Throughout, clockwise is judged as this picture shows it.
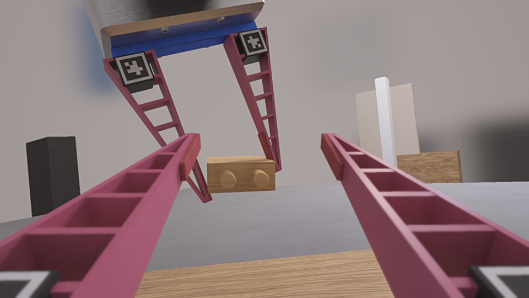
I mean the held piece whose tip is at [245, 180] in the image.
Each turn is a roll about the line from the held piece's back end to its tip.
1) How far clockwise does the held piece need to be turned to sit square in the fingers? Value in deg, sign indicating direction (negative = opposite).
-18
